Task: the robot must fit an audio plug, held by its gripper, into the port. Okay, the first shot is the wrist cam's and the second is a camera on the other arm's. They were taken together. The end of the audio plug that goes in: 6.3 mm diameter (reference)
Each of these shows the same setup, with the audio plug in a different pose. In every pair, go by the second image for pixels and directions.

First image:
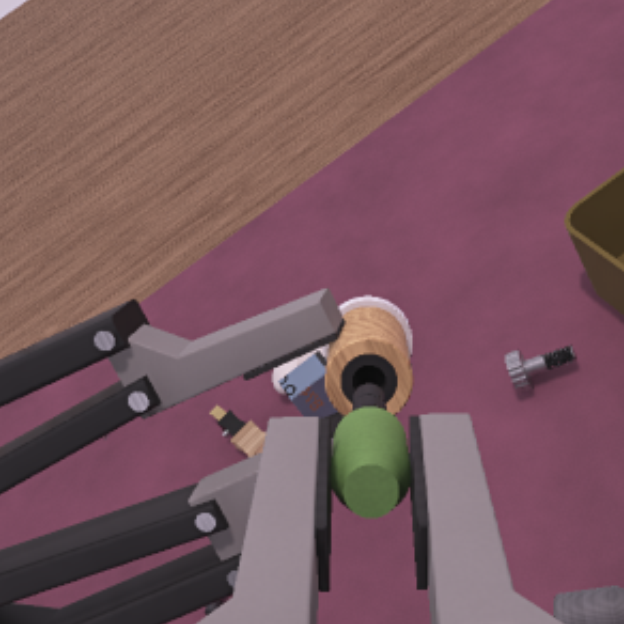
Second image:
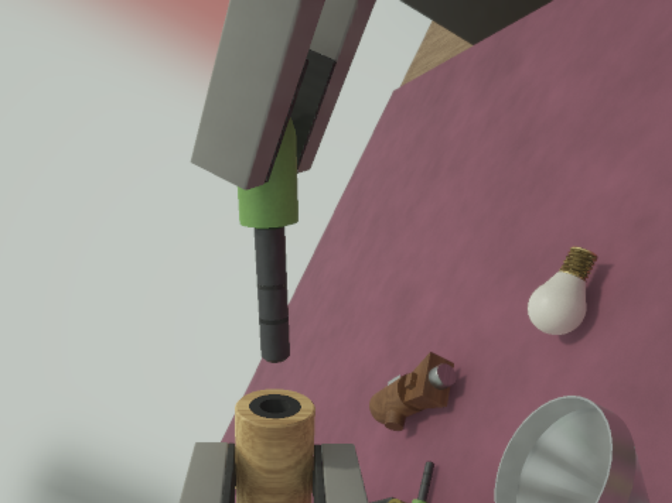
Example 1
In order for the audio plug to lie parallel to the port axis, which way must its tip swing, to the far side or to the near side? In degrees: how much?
1° to the far side
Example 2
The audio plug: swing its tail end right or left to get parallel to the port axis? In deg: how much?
3° right
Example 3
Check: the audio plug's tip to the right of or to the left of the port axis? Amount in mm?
0.0 mm
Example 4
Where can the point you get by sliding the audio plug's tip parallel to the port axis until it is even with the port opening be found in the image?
(275,406)

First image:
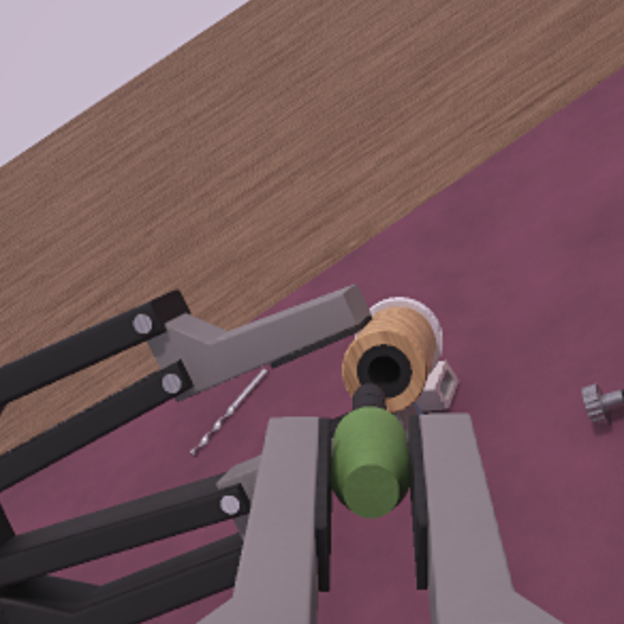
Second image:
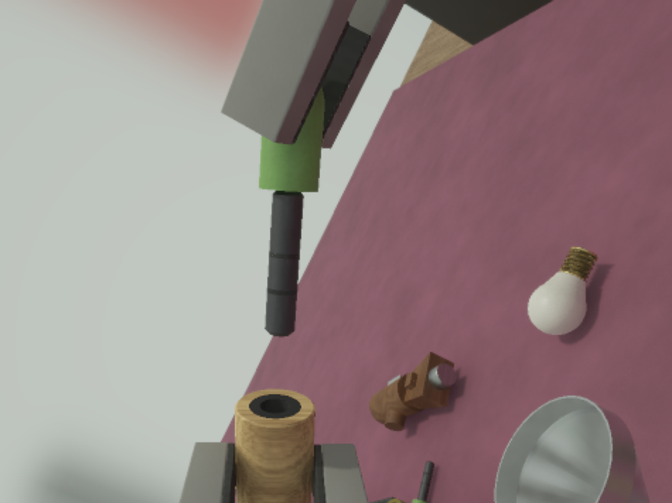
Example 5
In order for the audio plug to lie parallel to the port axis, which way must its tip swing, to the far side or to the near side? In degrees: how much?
7° to the far side
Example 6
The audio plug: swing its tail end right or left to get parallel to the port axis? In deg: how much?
3° left
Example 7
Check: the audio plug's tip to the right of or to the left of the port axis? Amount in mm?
0.8 mm right
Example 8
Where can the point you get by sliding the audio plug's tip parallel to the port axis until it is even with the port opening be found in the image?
(278,409)

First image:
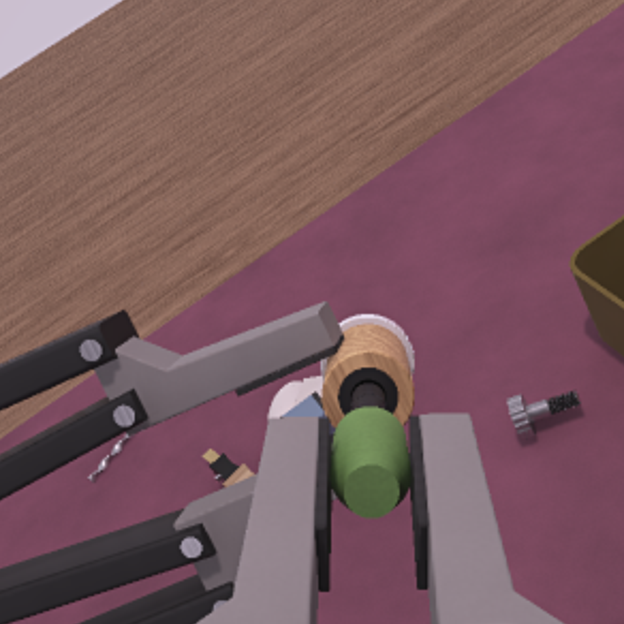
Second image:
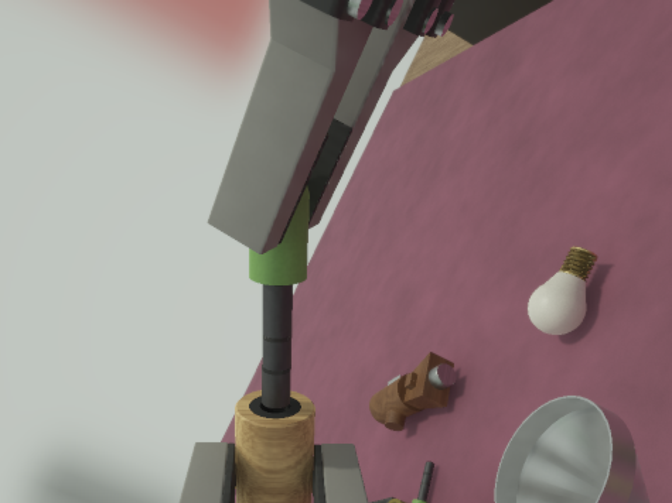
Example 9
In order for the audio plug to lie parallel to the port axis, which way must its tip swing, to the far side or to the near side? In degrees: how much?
0°
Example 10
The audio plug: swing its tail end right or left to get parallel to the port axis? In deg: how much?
0°
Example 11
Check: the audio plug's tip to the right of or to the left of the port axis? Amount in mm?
0.2 mm right
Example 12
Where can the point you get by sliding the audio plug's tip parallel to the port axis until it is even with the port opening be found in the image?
(275,406)

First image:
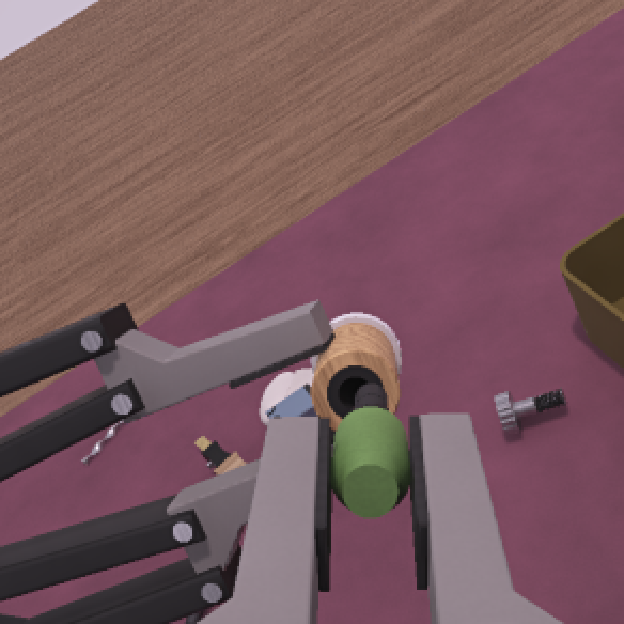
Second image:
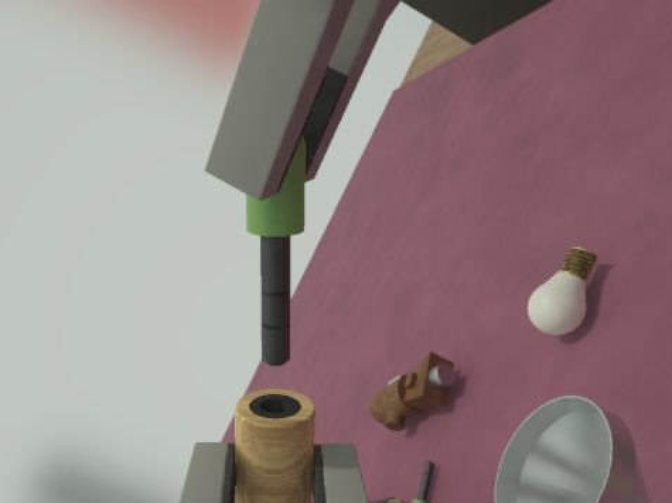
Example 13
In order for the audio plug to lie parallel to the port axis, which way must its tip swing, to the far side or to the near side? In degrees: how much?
0°
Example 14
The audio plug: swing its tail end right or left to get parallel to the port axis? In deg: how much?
1° right
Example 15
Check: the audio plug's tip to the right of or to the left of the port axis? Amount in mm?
0.0 mm
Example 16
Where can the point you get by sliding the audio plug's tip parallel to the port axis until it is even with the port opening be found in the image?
(275,399)
